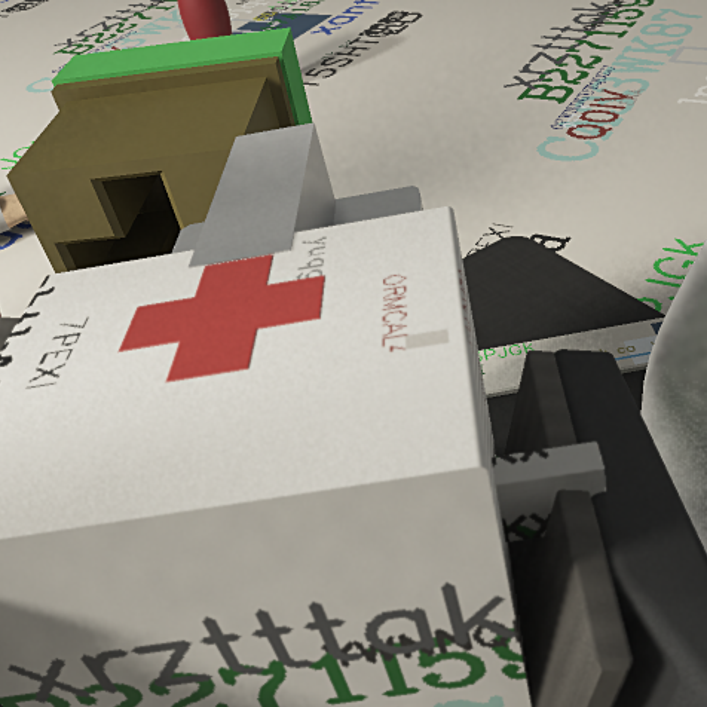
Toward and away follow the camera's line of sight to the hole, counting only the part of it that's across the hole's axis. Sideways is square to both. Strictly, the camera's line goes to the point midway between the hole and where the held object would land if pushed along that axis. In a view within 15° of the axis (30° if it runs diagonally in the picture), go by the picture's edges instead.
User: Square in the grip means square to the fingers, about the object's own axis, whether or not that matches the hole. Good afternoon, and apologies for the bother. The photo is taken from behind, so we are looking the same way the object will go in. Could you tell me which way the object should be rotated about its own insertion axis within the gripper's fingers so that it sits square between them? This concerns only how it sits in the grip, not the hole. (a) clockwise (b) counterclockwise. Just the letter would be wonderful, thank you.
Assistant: a
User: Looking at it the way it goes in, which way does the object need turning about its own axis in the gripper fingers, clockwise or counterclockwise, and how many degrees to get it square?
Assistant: 15.9° clockwise
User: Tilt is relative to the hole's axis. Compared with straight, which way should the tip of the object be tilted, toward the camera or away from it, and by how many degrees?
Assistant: Toward the camera, 3.1°
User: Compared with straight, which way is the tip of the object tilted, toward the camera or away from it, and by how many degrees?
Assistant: Away from the camera, 3.1°
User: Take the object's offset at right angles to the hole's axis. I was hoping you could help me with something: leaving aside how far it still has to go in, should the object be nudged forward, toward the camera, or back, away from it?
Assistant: back
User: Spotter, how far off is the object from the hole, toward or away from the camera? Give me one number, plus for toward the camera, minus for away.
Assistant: +29.1 mm
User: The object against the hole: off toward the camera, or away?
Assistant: toward the camera
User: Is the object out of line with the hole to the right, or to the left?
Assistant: right
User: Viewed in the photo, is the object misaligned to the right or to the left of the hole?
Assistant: Right
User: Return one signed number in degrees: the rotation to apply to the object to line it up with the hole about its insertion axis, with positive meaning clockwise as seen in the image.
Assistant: 2.4
